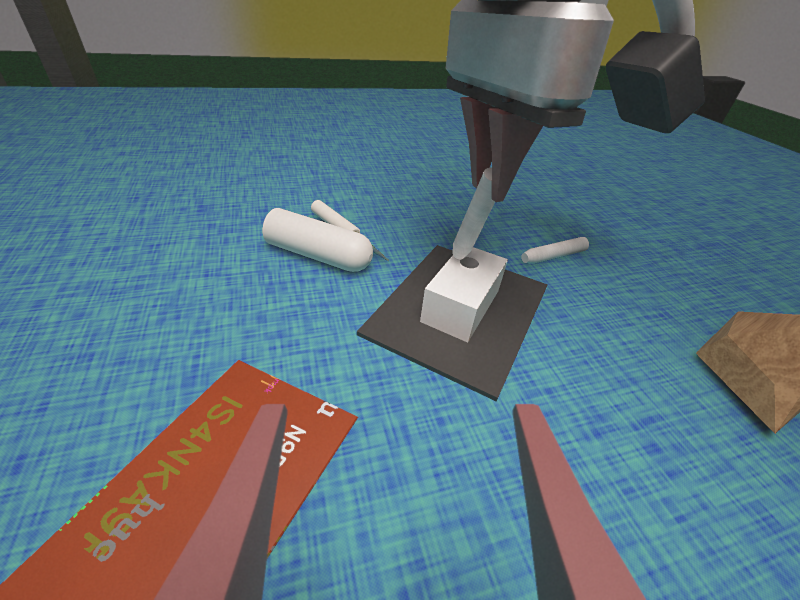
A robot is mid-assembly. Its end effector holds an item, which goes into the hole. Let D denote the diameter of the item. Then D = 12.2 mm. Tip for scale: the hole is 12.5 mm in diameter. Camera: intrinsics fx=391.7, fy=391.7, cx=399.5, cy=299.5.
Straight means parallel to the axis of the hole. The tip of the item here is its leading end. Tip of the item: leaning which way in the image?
Left
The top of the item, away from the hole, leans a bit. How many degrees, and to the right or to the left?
9.5° to the right
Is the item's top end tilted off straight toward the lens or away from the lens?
Toward the lens, 12.4 degrees.
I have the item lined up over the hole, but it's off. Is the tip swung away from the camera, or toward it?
Away from the camera.
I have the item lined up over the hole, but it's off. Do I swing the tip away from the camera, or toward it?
Toward the camera.
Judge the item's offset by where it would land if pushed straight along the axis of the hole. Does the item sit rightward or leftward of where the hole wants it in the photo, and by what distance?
Leftward, 7.9 mm
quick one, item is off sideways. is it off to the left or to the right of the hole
to the left
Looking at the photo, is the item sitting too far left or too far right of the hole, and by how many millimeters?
Too far left, 7.9 mm
